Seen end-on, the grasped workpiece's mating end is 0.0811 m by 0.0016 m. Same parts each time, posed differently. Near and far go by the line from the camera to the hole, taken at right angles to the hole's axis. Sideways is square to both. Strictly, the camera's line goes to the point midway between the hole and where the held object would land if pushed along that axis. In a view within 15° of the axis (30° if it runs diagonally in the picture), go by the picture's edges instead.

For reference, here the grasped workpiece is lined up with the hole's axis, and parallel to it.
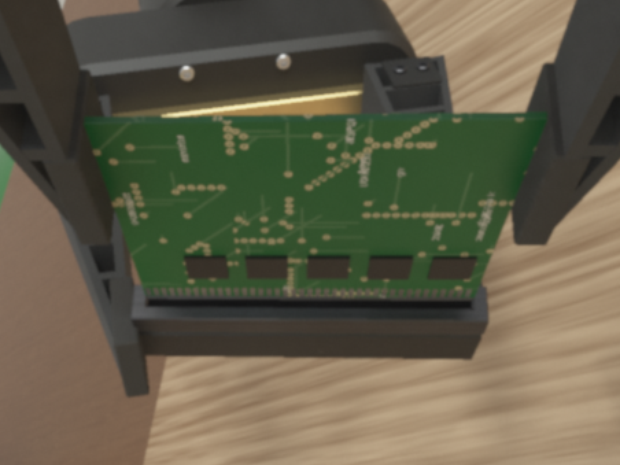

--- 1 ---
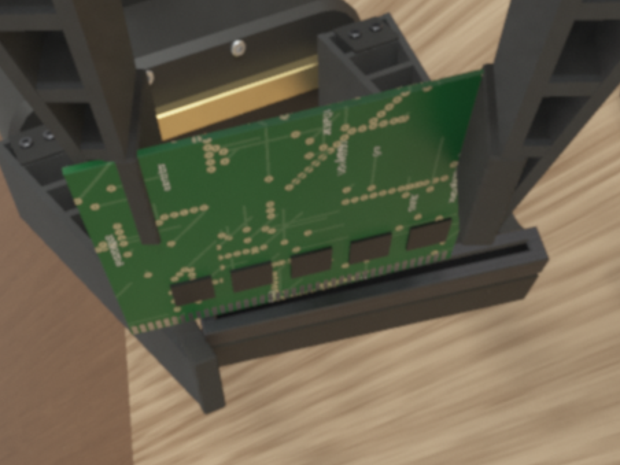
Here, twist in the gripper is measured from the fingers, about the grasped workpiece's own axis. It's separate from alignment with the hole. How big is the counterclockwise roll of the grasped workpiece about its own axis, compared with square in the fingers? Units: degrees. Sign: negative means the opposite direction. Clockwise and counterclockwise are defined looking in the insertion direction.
+16
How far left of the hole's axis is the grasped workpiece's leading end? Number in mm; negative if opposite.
+20
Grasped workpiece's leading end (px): (291, 293)
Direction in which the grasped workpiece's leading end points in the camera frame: [0.06, 0.34, 0.94]

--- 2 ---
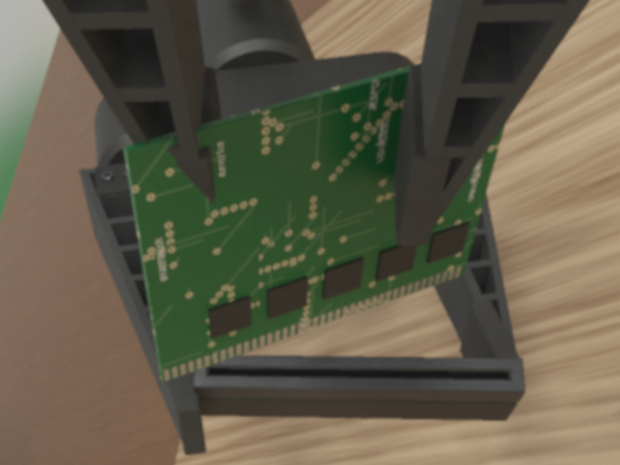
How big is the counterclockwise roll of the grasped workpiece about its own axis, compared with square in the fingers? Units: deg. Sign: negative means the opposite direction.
+28
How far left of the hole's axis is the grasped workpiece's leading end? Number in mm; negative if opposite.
+11
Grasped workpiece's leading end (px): (318, 324)
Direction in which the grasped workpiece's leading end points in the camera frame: [0.02, 0.57, 0.82]

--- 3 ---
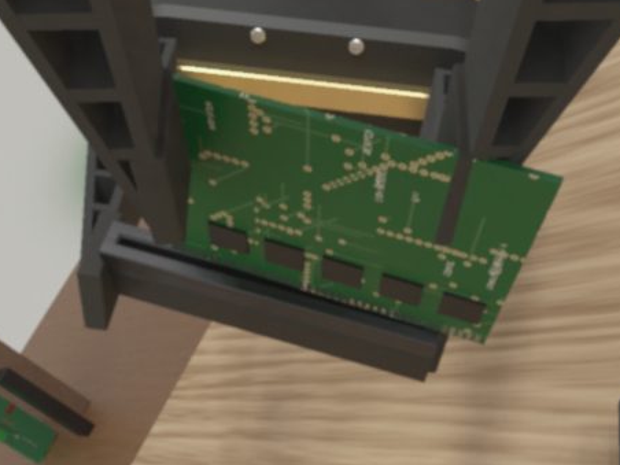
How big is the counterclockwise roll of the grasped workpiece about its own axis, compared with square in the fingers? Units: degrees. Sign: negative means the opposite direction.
-19
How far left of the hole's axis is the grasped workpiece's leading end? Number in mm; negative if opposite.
-14
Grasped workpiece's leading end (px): (323, 292)
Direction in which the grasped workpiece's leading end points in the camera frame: [0.07, 0.33, 0.94]

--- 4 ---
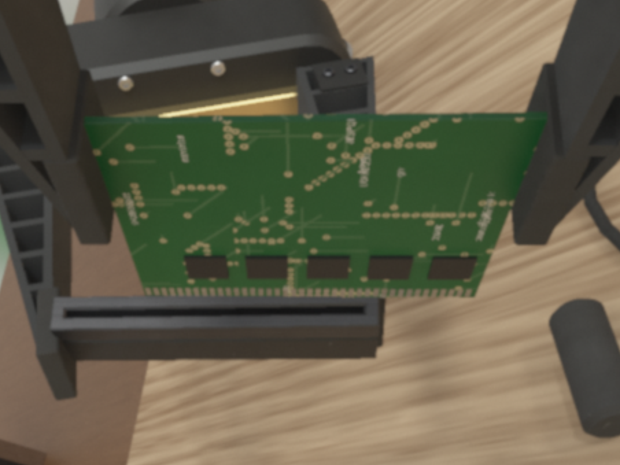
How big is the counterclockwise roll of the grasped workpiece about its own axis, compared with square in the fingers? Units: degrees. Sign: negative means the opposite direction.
0
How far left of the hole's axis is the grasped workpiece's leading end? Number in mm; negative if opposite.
-25
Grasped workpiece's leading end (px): (307, 293)
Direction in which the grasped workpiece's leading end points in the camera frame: [0.06, 0.34, 0.94]

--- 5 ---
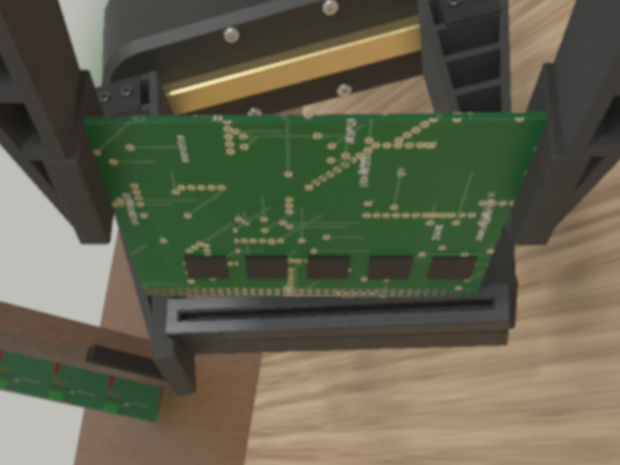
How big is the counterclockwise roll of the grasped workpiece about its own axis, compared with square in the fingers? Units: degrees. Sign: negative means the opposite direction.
0
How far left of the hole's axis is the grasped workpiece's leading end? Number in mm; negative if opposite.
+2
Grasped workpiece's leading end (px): (307, 293)
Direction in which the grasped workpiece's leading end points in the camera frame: [0.06, 0.34, 0.94]

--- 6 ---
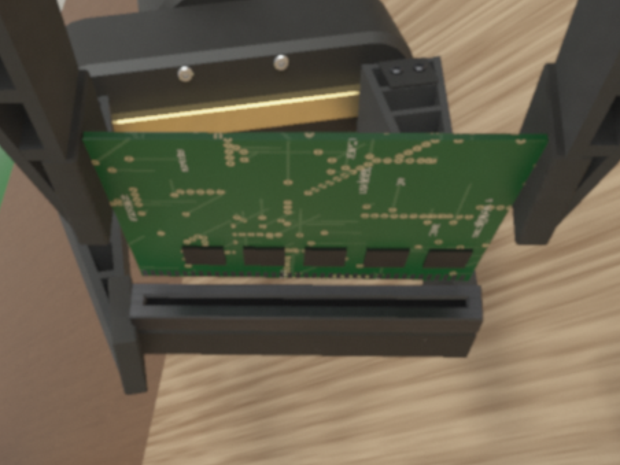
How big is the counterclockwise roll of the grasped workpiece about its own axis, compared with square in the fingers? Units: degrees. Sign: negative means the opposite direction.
0
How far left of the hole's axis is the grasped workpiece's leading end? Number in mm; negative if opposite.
0
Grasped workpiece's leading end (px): (303, 275)
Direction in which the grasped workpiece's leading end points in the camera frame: [0.05, 0.20, 0.98]

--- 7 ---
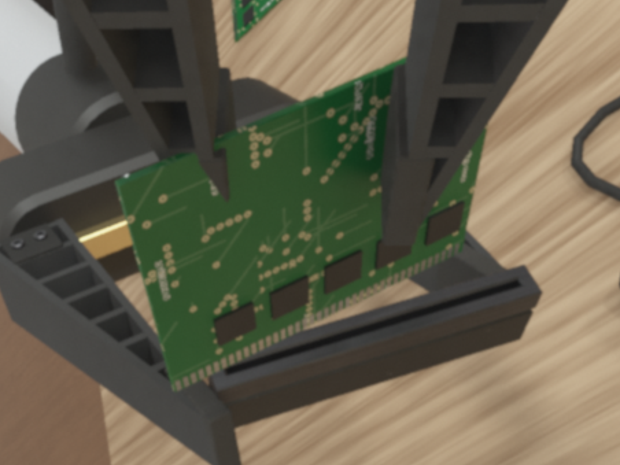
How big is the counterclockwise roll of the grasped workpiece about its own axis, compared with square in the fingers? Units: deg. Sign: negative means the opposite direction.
+32
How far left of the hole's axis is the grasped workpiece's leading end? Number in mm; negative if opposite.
+14
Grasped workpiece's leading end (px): (322, 317)
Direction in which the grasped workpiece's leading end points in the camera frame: [0.08, 0.52, 0.85]
